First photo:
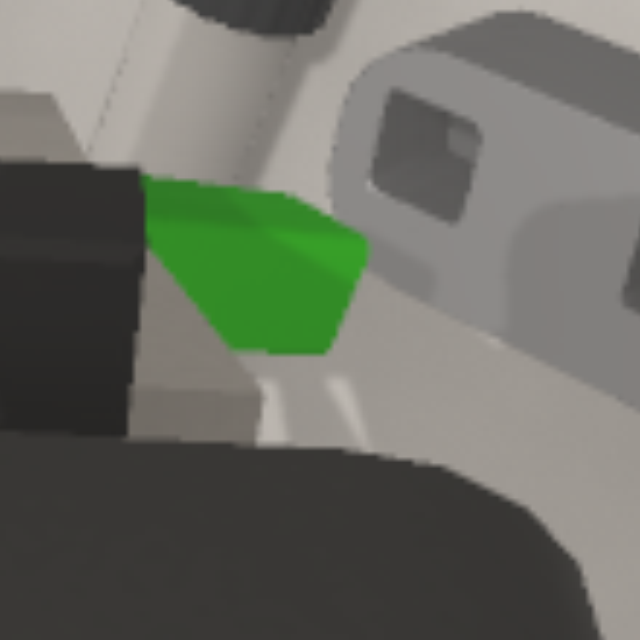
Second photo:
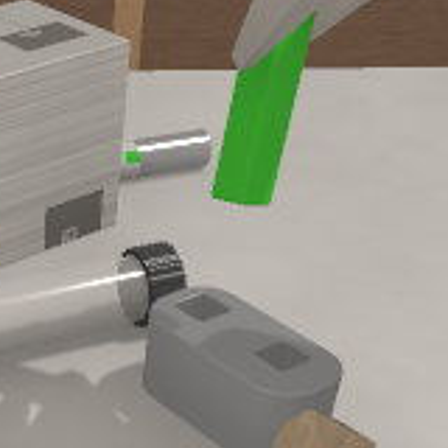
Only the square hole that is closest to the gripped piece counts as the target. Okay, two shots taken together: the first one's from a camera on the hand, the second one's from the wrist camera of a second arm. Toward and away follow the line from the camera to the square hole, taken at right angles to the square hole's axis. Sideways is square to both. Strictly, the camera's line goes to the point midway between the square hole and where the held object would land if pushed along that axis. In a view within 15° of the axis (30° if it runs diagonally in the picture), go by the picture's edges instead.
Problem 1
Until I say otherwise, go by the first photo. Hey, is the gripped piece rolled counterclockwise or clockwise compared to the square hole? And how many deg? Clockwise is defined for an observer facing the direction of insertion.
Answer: 0 deg
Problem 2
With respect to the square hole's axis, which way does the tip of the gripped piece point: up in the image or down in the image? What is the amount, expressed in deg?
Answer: 19 deg down
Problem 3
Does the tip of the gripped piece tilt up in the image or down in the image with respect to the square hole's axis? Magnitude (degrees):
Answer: 19 deg down
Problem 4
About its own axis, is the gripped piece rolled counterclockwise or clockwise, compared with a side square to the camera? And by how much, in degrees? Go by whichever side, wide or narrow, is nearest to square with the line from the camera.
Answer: 22 deg clockwise
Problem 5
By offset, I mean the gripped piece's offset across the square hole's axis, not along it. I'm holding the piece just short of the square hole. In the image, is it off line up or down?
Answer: down
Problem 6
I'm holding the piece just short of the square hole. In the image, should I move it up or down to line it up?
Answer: up
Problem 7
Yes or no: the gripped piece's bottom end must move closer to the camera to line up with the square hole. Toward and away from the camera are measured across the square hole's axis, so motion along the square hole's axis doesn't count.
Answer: No
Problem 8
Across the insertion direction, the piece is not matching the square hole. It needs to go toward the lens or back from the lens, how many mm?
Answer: Back from the lens, 5.6 mm.
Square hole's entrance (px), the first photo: (422, 158)
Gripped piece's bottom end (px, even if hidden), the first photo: (308, 273)
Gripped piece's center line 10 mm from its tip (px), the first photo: (241, 268)
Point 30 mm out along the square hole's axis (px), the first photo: (270, 229)
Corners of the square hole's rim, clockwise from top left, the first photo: (387, 87), (482, 128), (456, 229), (365, 186)
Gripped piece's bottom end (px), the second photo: (240, 202)
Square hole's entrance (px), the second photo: (202, 306)
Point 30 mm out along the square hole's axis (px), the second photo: (217, 208)
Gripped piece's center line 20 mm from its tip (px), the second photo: (258, 121)
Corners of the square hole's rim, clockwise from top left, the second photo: (172, 304), (204, 291), (233, 309), (201, 321)
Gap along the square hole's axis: 34.7 mm
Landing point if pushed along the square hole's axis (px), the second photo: (221, 317)
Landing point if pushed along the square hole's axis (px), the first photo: (482, 183)
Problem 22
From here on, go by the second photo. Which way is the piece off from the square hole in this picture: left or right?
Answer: right
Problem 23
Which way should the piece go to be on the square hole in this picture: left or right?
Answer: left
